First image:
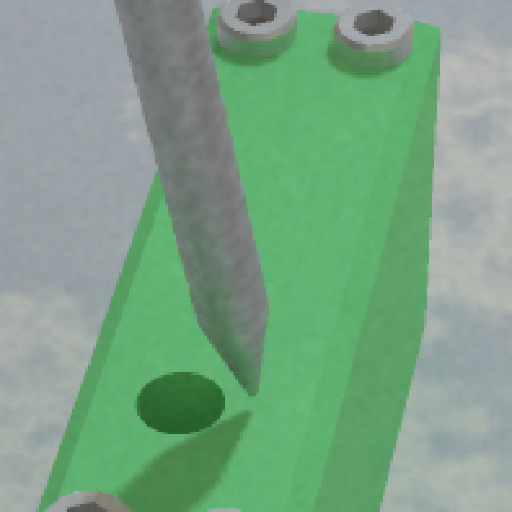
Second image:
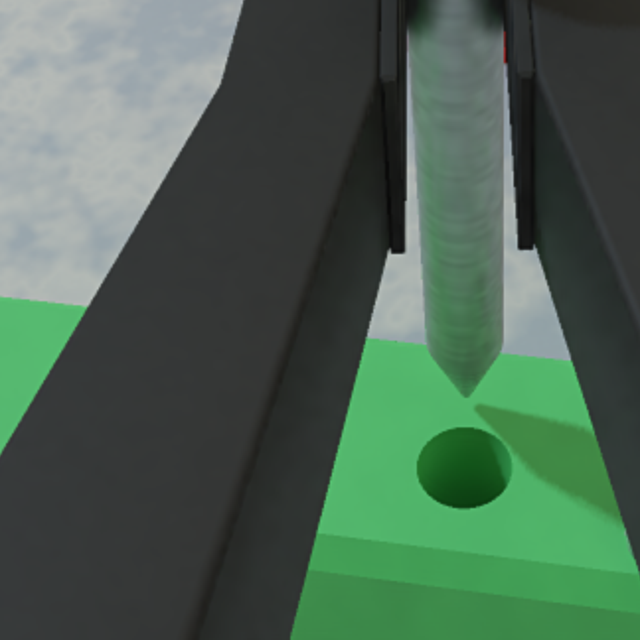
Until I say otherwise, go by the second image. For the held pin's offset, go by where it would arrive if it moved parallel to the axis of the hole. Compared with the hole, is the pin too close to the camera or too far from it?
Too far

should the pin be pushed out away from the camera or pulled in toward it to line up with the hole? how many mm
pulled in toward the camera, 5 mm

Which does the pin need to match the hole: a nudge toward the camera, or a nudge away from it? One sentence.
It needs a nudge toward the camera.

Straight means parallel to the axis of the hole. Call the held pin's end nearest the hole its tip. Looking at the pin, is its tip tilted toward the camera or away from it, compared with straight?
away

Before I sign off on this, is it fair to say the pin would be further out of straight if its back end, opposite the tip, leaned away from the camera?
No

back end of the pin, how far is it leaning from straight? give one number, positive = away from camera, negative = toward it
-9°
